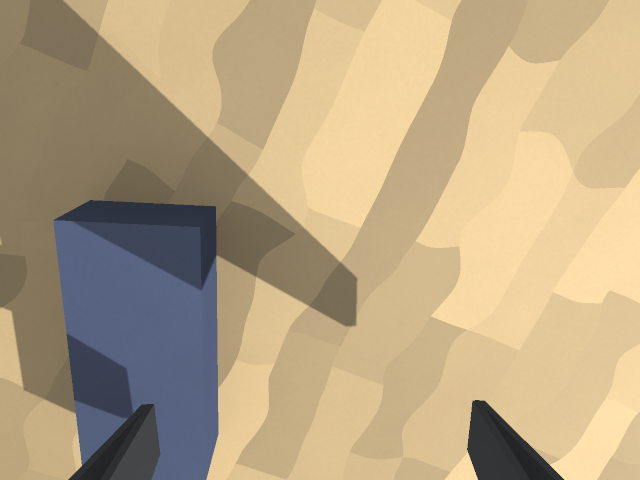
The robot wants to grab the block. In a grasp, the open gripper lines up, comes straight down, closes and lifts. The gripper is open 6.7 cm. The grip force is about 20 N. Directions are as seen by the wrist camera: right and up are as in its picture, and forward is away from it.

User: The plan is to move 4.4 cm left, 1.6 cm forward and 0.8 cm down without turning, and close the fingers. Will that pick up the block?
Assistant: Yes.
